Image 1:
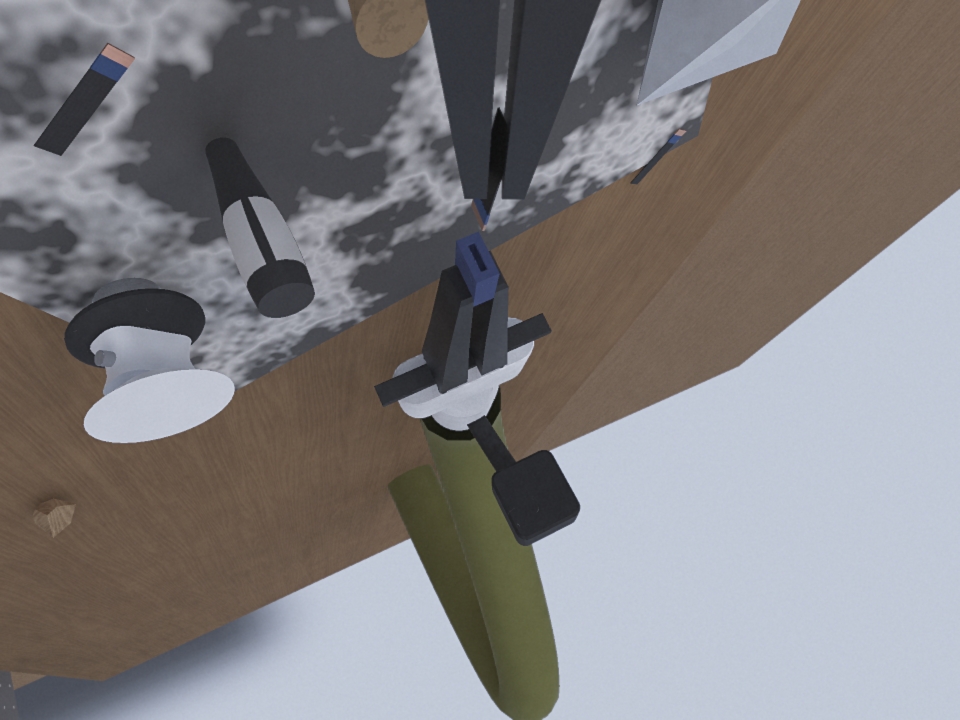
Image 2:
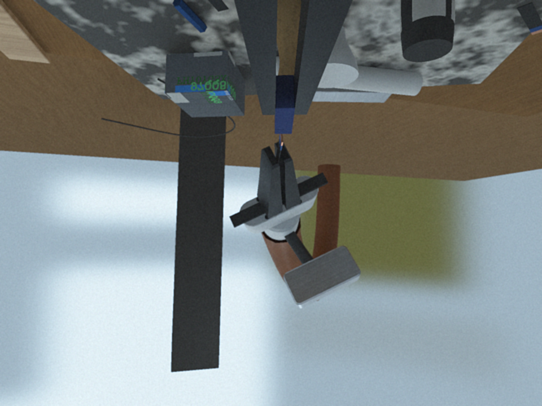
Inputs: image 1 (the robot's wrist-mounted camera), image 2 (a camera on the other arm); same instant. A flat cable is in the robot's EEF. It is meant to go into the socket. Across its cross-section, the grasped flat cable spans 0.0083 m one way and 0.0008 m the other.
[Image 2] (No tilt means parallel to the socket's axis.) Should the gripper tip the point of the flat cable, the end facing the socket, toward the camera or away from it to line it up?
Toward the camera
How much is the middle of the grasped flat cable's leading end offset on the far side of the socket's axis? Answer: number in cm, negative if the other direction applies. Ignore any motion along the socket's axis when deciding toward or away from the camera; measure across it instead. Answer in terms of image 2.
0.2
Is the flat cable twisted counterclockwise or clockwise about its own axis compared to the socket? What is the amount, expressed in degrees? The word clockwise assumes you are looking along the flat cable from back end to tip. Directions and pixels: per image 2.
Clockwise, 3°
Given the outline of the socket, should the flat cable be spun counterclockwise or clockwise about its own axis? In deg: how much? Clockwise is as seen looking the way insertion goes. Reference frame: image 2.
Counterclockwise, 3°
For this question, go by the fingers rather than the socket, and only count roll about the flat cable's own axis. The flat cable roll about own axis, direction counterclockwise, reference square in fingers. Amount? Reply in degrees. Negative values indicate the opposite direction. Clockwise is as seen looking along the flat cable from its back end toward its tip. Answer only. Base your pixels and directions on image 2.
22
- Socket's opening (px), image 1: (477, 257)
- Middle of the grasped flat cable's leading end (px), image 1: (477, 217)
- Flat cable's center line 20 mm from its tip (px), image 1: (488, 182)
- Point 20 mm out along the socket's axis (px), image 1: (481, 229)
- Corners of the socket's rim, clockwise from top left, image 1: (468, 245), (474, 242), (487, 268), (481, 271)
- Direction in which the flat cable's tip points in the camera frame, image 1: [-0.13, 0.21, 0.97]
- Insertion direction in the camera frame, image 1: [-0.06, 0.23, 0.97]
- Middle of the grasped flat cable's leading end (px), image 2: (281, 135)
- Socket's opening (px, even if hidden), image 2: (282, 119)
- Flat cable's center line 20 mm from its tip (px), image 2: (278, 151)
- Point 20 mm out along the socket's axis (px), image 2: (281, 136)
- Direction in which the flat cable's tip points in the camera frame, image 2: [0.06, -0.28, -0.96]
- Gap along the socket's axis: 2.3 cm
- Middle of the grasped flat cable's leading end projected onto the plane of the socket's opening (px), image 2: (283, 114)
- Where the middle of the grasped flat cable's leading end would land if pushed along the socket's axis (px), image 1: (474, 251)
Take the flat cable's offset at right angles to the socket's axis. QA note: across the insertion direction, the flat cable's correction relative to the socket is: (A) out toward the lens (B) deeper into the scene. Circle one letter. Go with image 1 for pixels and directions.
A
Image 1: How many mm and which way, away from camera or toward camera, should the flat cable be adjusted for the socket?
2 mm toward the camera.
